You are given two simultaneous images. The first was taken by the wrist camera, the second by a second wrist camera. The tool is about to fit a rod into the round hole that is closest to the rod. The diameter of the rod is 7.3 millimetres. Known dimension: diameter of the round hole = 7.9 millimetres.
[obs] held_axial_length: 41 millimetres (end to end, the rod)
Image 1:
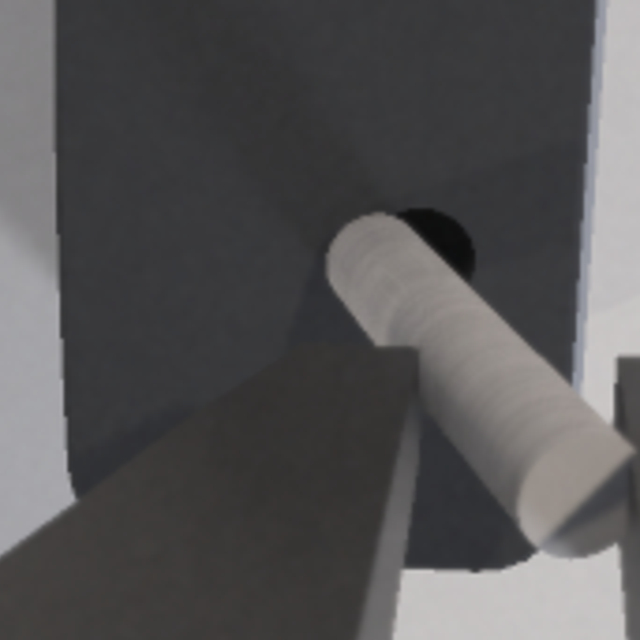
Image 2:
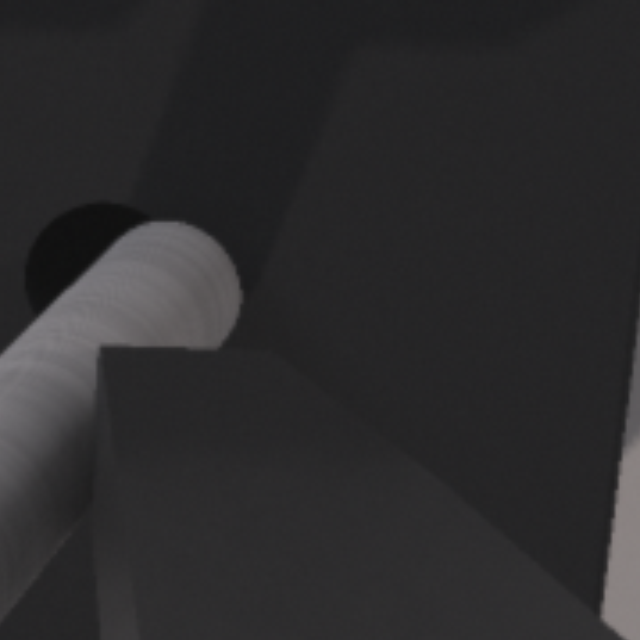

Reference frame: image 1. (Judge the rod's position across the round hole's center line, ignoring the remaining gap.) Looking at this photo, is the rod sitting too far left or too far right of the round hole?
It's sitting too far left.

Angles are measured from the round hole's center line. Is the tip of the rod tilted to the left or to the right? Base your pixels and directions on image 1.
The tip is tilted to the left.

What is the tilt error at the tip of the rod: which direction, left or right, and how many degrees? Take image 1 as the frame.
Left, 19.8°

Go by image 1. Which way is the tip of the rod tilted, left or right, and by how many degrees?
Left, 19.8 degrees
